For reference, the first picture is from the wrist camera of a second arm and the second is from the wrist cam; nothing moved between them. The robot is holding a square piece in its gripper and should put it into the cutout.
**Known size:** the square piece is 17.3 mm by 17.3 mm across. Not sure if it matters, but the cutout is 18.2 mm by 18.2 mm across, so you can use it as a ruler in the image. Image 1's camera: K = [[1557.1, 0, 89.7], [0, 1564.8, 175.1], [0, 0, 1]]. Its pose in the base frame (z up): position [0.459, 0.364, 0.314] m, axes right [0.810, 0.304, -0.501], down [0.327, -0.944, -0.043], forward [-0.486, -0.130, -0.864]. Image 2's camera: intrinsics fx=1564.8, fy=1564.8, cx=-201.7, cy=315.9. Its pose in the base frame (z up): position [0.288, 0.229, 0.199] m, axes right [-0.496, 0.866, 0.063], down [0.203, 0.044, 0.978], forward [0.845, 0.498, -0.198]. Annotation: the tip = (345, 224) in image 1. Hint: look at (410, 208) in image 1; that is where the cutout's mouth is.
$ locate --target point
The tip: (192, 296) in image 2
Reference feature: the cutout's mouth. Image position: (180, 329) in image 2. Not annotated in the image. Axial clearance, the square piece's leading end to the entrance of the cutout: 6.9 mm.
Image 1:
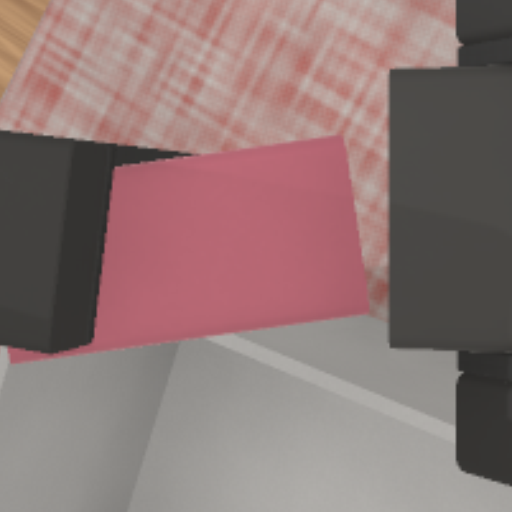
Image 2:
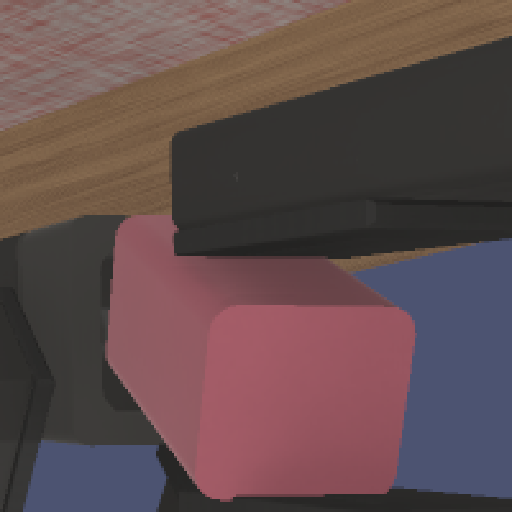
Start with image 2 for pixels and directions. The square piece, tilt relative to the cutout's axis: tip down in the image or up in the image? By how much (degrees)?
18° up

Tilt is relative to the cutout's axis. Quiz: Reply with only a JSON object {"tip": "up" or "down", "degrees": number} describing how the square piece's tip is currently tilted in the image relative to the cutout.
{"tip": "up", "degrees": 18}

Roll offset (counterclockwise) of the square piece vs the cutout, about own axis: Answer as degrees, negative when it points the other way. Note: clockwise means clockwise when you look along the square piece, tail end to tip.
0

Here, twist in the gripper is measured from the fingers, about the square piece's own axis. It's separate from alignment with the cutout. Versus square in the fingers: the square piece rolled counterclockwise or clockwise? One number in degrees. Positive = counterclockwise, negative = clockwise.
-1

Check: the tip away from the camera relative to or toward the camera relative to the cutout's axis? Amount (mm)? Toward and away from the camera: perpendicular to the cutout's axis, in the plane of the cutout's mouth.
1.3 mm toward

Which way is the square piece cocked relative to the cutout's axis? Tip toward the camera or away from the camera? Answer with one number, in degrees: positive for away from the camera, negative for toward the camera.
10
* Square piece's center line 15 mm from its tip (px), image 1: (196, 246)
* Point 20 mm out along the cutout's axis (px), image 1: (209, 207)
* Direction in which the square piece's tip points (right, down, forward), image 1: [0.99, -0.14, -0.03]
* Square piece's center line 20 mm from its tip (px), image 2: (251, 353)
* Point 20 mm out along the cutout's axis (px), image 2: (267, 323)
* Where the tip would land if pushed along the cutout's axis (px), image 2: (165, 299)
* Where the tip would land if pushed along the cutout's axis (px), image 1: (415, 225)

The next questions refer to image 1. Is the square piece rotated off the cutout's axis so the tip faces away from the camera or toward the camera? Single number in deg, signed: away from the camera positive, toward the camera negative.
19

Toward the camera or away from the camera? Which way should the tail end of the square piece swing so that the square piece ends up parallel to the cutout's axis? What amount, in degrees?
19° away
